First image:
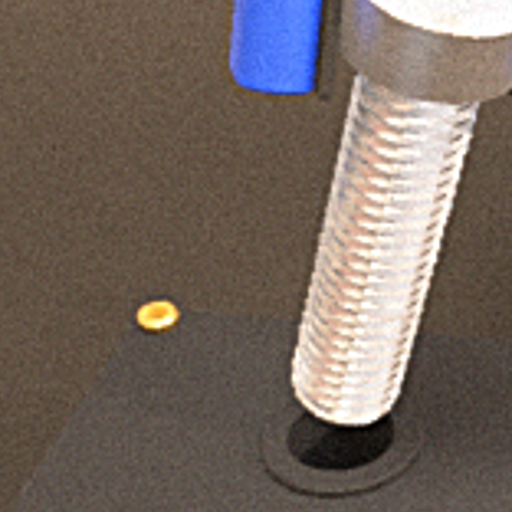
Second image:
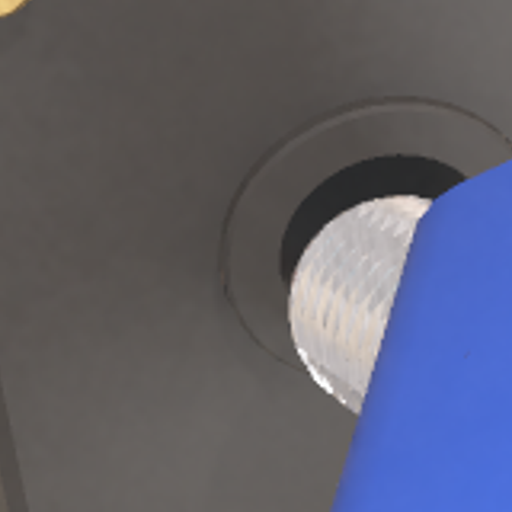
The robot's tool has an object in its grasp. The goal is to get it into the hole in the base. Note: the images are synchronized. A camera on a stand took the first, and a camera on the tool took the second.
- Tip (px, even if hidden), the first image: (343, 385)
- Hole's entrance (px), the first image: (341, 434)
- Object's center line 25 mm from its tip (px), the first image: (373, 267)
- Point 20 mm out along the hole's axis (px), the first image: (326, 327)
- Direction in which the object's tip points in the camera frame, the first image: [-0.22, 0.69, 0.69]
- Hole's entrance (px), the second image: (388, 249)
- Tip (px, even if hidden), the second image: (391, 299)
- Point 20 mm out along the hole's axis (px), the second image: (460, 390)
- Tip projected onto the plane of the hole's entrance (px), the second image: (364, 245)
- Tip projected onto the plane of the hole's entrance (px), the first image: (349, 428)
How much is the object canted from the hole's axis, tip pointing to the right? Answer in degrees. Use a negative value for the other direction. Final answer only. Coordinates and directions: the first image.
-14
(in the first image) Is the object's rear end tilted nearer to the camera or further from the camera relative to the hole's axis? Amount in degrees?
Nearer, 13°
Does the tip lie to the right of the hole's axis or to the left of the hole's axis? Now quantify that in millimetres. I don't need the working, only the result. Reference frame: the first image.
Right, 1.4 mm
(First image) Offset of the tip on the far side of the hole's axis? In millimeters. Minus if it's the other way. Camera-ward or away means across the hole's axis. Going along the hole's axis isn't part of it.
+1.3
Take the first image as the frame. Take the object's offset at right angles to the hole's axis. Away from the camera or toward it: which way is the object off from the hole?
away
